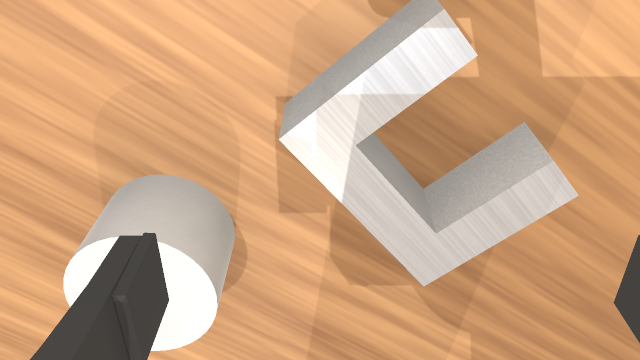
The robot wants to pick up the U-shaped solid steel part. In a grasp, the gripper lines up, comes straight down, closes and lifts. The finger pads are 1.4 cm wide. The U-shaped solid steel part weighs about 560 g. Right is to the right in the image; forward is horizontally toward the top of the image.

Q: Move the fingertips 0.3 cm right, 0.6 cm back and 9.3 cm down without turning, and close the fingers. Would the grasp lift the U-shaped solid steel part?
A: Yes
